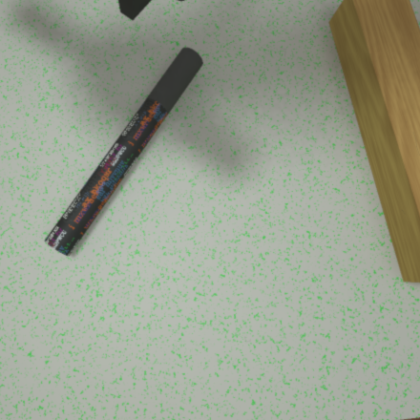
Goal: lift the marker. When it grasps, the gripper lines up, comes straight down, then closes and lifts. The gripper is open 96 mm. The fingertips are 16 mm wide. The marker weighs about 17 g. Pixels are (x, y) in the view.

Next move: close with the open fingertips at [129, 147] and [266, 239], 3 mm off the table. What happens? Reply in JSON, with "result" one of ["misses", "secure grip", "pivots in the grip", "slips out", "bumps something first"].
{"result": "bumps something first"}
